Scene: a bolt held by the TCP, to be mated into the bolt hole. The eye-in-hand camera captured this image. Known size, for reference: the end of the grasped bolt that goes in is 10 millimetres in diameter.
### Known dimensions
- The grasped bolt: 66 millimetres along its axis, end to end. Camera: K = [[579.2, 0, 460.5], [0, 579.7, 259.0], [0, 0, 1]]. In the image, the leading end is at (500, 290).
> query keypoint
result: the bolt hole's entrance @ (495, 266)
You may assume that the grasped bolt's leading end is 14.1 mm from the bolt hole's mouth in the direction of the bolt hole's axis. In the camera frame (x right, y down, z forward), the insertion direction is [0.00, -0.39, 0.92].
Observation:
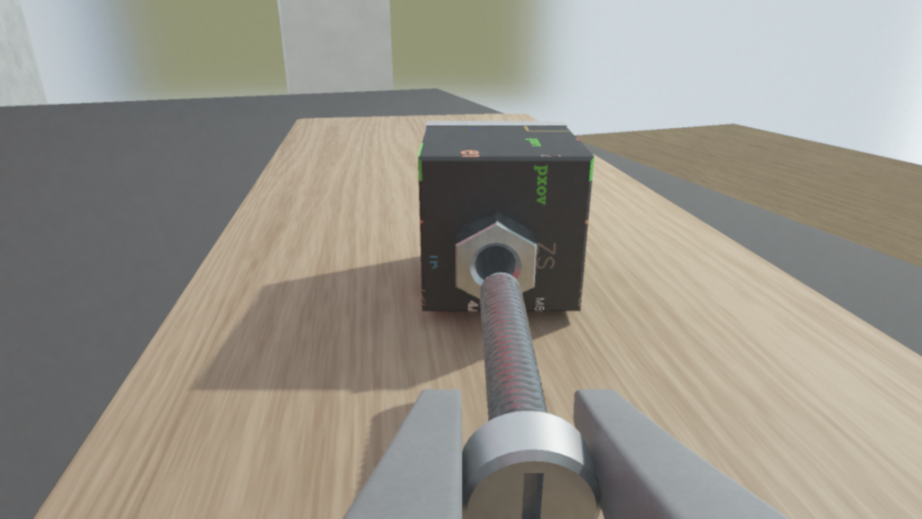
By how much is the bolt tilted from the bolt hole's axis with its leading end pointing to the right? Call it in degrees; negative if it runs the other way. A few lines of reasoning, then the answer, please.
Leading end at (500, 290)
50 mm back along its center line: (519, 429)
If it were straight, that would be at (519, 429)
The difference has a component of 0.0 px to the left
At about 6.33 px/mm, that's 0.0 / 6.33 = 0.0 mm
Its back end leans asin(0.0 / 50) = 0° that way
Answer: 0
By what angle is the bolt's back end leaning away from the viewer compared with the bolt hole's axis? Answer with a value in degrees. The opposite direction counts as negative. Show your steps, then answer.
If it were straight, the bolt would be seen about 26° from end-on
It's seen about 26° from end-on
Its back end leans 26 - 26 = 0°
Answer: 0
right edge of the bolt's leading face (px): (520, 287)
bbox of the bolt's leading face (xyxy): [480, 272, 520, 308]
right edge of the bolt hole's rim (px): (516, 263)
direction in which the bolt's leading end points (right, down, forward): [0.00, -0.39, 0.92]
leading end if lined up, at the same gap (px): (498, 290)
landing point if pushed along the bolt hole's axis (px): (496, 266)
